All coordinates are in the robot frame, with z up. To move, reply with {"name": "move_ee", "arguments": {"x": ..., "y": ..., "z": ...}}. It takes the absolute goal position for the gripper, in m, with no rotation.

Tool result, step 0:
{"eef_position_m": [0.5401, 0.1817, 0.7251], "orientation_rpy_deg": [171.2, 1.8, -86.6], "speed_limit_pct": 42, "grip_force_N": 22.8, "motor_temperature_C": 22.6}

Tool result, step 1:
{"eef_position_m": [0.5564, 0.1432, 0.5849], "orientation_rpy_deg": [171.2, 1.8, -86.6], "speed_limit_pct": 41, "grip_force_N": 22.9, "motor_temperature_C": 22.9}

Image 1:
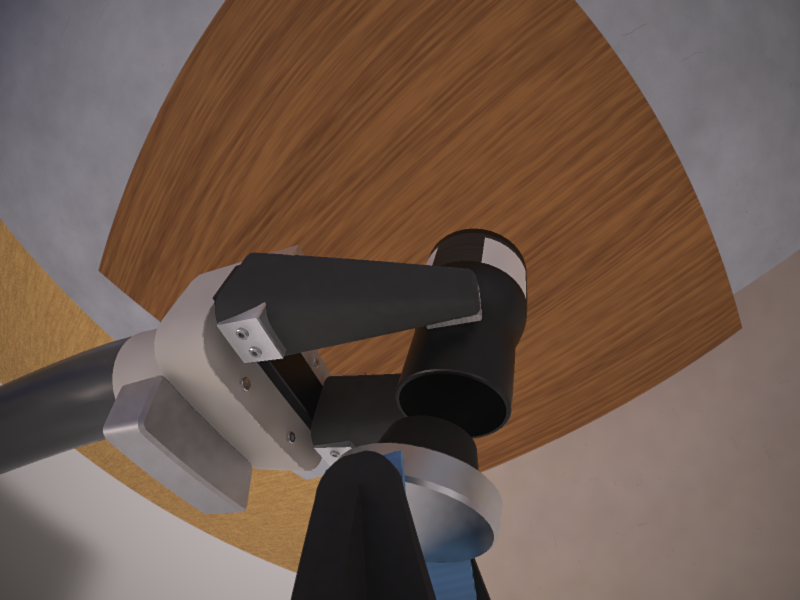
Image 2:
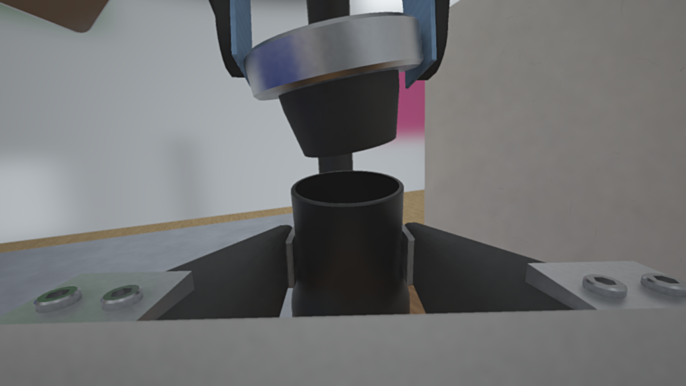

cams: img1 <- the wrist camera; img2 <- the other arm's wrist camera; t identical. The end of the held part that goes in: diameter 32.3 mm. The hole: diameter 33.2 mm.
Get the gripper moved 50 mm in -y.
{"name": "move_ee", "arguments": {"x": 0.5564, "y": 0.0932, "z": 0.5849}}
